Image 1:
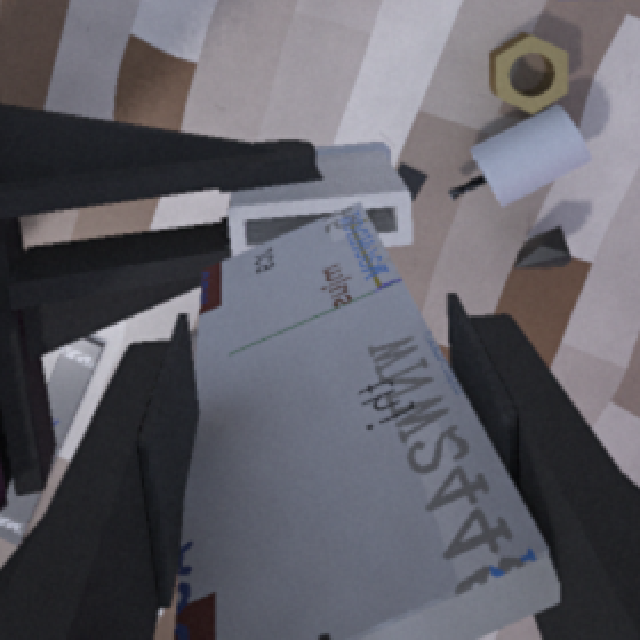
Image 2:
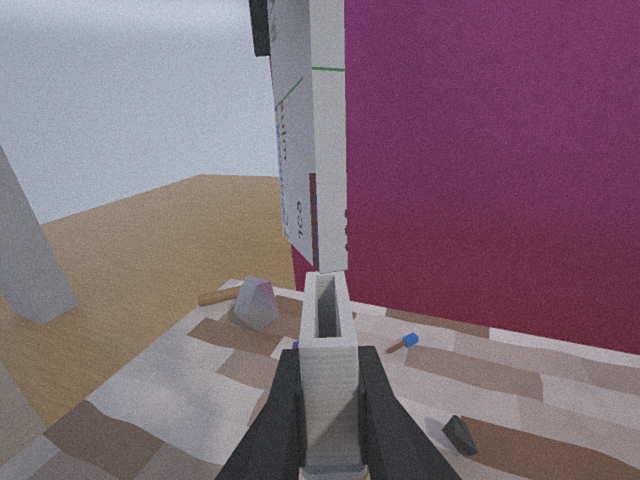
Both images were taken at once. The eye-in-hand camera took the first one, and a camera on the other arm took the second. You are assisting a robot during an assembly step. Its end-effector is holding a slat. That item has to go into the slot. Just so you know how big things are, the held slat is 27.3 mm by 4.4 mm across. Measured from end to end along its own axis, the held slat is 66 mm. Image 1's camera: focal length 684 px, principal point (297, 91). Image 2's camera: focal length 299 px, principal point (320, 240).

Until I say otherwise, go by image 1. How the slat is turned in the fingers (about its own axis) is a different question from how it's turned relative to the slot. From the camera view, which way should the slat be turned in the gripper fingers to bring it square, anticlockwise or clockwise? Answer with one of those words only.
clockwise

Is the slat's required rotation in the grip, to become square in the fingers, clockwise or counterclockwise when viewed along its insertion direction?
Clockwise

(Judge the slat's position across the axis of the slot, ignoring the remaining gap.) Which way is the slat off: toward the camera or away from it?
Toward the camera, 3.4 mm.

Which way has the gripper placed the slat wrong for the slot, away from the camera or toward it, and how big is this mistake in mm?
Toward the camera, 3.4 mm.

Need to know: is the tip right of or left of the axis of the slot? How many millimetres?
6.4 mm left

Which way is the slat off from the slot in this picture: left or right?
left

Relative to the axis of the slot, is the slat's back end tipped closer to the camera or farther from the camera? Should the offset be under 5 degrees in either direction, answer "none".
none

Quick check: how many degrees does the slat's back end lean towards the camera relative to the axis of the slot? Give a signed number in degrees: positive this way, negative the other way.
-1

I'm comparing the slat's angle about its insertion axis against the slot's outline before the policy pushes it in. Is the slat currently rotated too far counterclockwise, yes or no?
Yes.

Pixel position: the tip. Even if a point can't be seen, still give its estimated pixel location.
(286, 246)

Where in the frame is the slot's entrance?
(321, 226)

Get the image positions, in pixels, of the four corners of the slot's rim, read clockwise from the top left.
(243, 220), (396, 206), (398, 231), (246, 246)

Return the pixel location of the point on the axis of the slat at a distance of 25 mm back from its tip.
(303, 330)

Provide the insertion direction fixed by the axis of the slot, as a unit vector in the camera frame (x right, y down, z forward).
[-0.05, -0.19, 0.98]

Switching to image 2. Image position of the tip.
(308, 249)

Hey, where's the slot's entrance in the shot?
(326, 300)

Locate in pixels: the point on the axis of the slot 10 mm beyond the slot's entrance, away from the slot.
(324, 258)

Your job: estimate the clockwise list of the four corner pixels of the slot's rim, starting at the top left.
(315, 275), (334, 274), (341, 337), (314, 338)

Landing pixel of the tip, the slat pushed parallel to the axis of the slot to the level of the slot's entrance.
(312, 316)

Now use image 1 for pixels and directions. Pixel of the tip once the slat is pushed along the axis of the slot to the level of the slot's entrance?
(283, 214)

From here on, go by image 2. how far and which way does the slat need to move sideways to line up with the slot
3.1 mm right

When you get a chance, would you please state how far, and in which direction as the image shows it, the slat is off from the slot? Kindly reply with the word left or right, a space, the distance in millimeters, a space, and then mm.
left 3.1 mm

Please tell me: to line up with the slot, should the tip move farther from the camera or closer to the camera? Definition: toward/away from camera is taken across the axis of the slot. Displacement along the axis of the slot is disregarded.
farther

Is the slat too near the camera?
Yes
